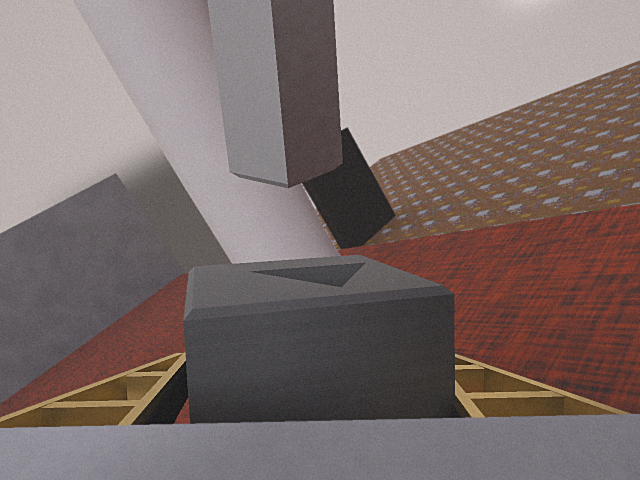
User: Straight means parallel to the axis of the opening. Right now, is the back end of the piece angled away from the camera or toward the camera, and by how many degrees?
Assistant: Toward the camera, 11 degrees

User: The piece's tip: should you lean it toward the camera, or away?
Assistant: toward

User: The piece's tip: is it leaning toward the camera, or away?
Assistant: away

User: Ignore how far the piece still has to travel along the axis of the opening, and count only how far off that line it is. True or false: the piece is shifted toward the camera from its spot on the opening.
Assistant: False

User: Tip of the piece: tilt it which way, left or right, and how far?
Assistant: 3° to the left

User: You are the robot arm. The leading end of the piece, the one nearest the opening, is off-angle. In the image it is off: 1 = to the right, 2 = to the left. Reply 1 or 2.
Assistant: 1

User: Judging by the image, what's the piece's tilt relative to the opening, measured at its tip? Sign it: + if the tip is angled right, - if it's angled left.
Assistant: 3°

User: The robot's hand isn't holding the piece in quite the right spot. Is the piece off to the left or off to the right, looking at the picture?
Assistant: It's off to the left.
